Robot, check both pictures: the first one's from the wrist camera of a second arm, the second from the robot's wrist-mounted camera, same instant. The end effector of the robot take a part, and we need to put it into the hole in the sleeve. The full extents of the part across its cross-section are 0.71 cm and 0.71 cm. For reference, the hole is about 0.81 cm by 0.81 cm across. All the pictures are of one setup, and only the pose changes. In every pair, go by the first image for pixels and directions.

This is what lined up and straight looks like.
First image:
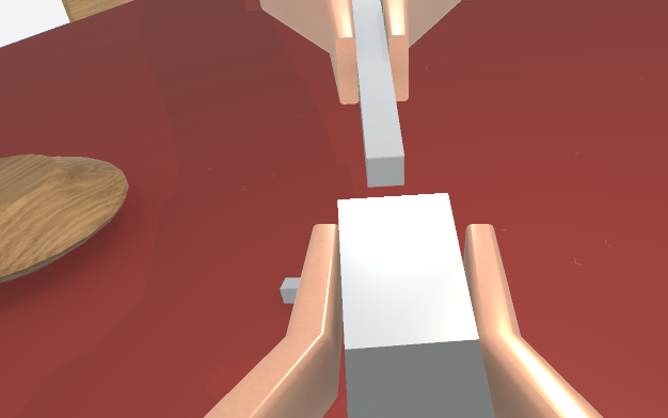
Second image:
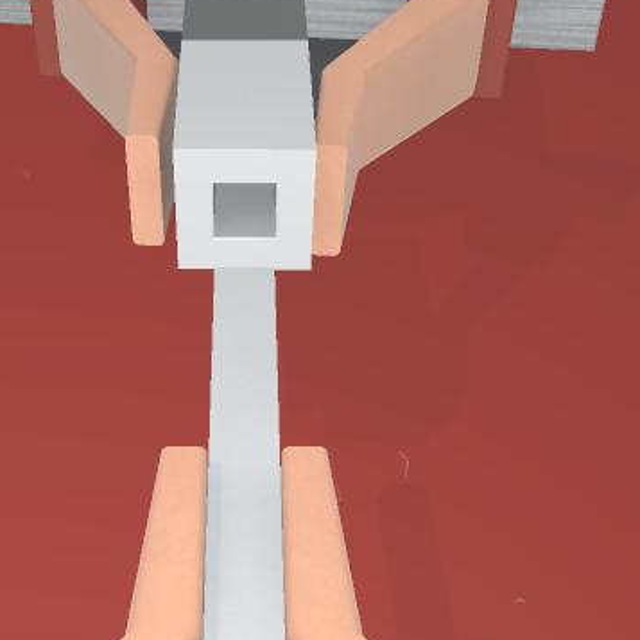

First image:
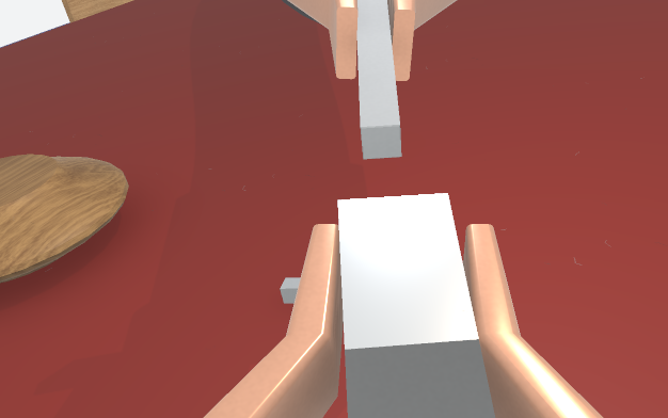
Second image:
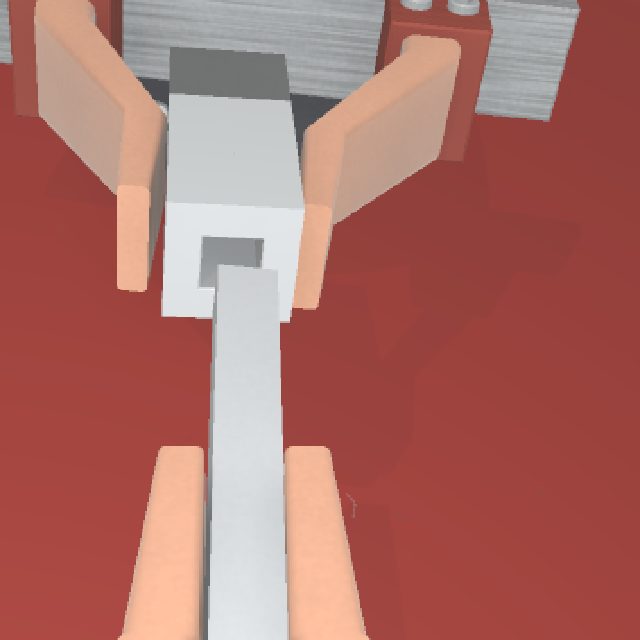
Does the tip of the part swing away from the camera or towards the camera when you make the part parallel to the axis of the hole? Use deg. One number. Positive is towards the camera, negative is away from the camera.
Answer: -1
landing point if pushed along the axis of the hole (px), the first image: [388, 204]

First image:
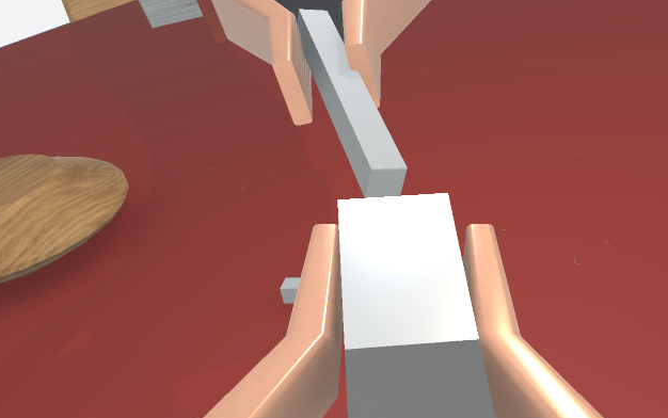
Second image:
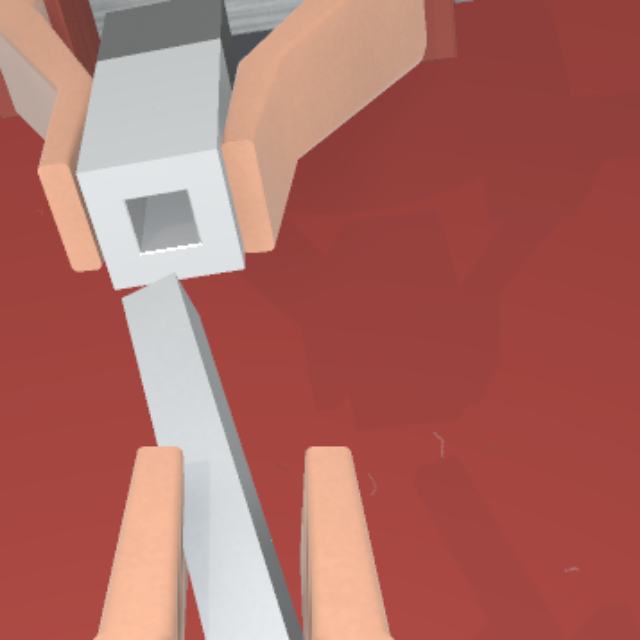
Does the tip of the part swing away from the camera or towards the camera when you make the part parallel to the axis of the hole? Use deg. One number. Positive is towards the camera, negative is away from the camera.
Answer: 1
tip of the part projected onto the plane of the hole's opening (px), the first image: [393, 242]
